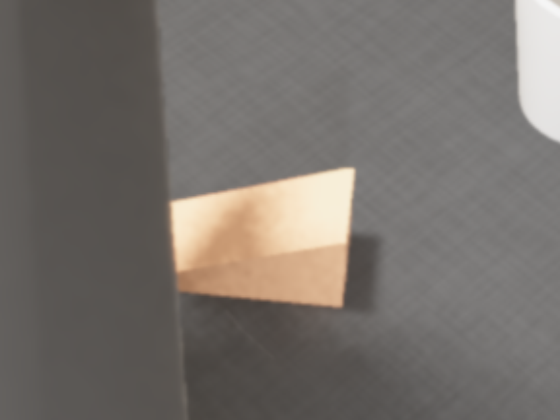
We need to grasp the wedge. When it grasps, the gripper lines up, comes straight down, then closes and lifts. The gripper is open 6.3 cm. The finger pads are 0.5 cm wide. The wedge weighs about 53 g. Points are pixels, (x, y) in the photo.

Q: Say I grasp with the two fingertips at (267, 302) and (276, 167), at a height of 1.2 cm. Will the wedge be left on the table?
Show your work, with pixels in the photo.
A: Way in: clear.
The fingers overlap it by 1.6 cm from their tips.
Width at the pads: 3.3 cm
Once gripped, the pads press on it head-on.
Weight: about 53 g
Center of mass: (267, 241), 0.1 cm horizontally from the middle of where it's gripped
The pads can hold that.
Answer: No
